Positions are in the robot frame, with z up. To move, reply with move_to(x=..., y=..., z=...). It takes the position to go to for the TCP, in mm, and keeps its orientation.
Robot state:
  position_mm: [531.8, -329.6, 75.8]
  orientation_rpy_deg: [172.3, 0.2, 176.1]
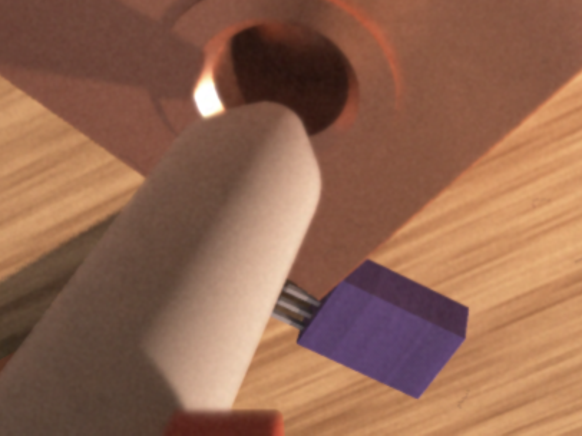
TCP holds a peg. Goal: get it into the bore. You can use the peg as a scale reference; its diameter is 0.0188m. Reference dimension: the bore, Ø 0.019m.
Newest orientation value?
[172.3, 0.2, 176.1]
